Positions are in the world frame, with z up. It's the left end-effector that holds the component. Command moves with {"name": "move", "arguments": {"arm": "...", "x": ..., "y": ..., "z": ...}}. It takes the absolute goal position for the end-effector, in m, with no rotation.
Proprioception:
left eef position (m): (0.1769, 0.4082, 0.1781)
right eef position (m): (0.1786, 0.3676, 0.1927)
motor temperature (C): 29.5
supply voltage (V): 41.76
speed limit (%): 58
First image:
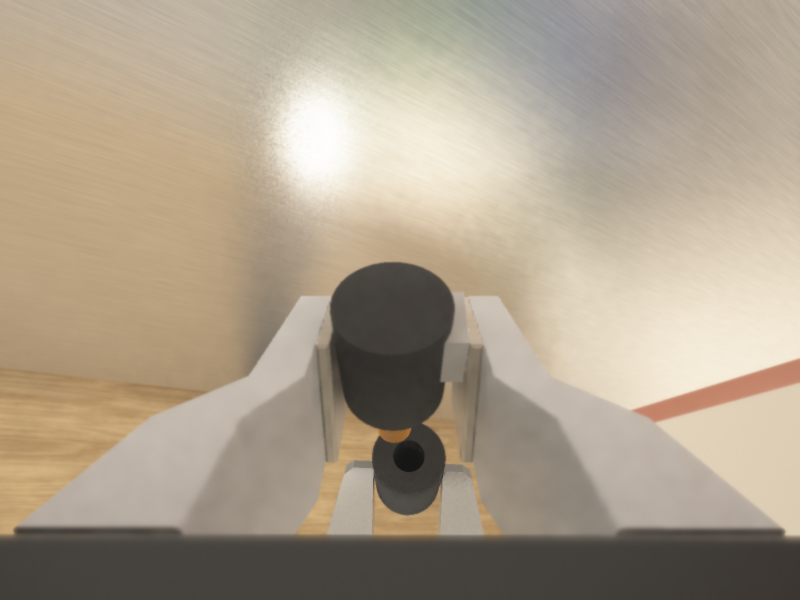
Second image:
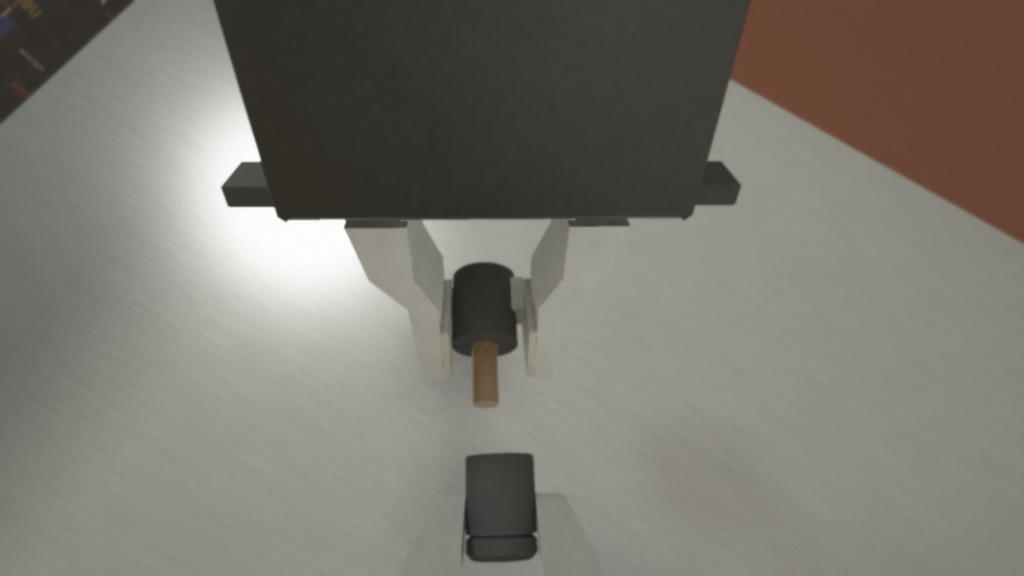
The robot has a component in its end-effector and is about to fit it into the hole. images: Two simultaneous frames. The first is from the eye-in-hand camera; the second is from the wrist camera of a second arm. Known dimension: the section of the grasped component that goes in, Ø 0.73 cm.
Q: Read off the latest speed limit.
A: 58%
